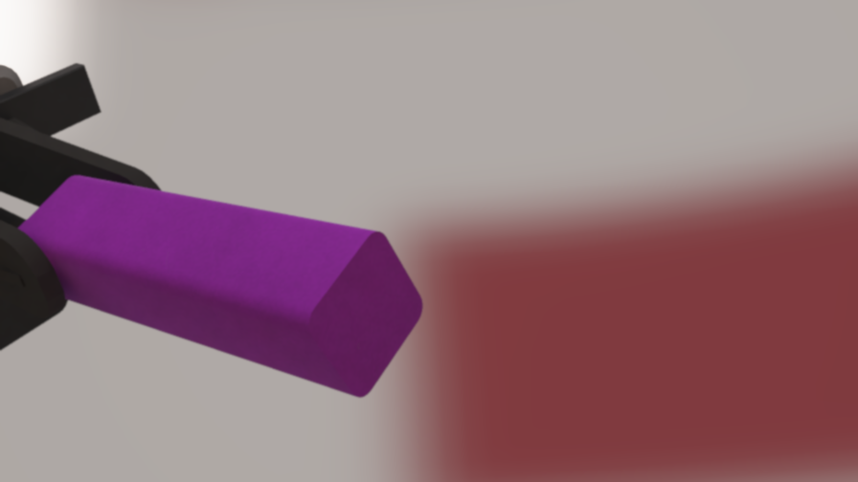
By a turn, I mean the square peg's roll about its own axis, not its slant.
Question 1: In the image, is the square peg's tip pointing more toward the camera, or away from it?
Toward
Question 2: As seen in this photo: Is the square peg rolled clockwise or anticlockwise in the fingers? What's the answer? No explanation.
Anticlockwise
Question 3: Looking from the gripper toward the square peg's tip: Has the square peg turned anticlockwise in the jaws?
No
